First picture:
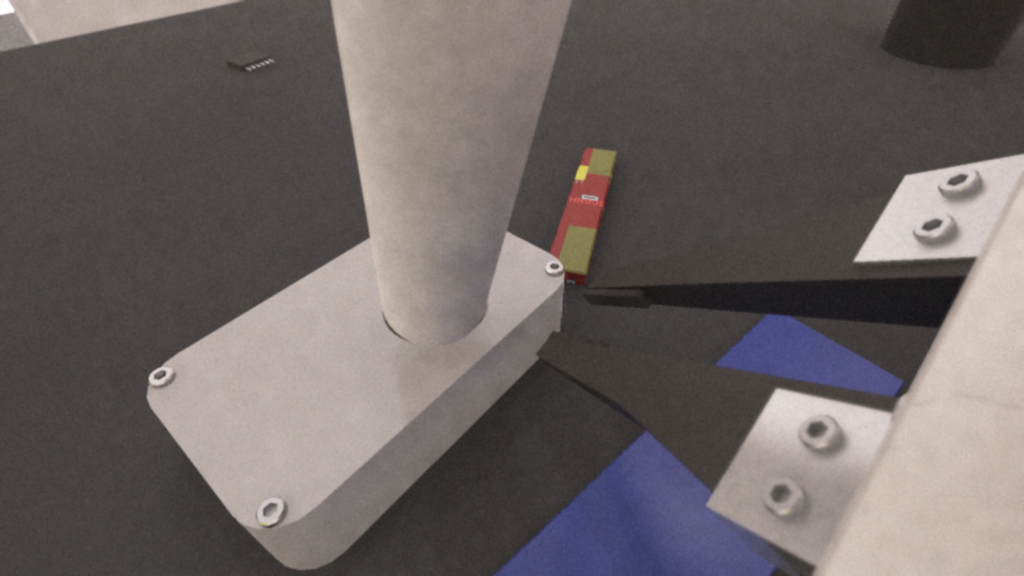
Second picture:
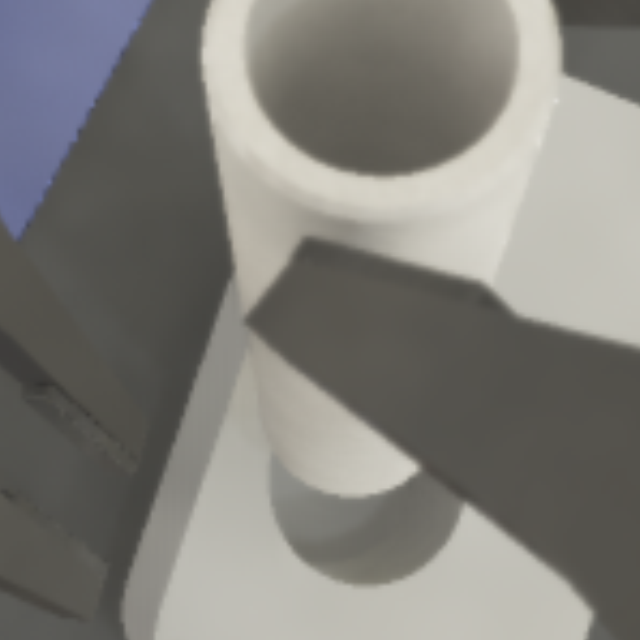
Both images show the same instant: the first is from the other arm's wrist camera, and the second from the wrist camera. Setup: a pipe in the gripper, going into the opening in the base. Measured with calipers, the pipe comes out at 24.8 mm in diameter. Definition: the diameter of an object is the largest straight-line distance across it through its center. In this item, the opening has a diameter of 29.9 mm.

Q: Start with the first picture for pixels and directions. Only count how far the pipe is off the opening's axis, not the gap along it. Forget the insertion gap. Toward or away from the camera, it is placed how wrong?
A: Too much toward the camera

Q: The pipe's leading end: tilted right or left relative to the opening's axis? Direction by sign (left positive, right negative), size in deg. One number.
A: 5.6

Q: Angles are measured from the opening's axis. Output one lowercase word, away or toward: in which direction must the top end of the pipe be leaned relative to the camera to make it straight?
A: away

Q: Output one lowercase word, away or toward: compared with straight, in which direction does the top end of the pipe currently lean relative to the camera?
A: toward

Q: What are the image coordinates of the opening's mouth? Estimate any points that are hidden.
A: (435, 303)

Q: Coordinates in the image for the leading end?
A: (434, 297)

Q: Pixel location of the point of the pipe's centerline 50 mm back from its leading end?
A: (442, 157)

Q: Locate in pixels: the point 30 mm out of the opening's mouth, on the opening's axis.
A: (420, 216)

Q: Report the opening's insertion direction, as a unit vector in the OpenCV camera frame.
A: [0.01, 0.72, 0.70]

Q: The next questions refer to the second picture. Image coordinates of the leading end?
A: (351, 402)

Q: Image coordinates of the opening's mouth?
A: (368, 478)

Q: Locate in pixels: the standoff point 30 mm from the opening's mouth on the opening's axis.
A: (443, 500)

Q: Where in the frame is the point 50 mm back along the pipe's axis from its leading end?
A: (358, 313)

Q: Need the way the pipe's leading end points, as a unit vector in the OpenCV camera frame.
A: [0.06, 0.39, 0.92]

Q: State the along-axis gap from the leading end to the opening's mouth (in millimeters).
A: 16.0 mm

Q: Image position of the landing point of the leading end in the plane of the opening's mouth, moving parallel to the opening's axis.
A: (317, 396)

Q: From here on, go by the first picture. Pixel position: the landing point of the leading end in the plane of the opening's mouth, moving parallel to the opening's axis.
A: (441, 340)

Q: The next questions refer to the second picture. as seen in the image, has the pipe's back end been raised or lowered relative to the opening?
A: it's been raised.

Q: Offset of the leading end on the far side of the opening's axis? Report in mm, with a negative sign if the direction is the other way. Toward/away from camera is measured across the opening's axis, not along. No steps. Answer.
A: -10.1

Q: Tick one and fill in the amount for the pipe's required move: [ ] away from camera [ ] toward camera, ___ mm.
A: Away from camera, 10.1 mm
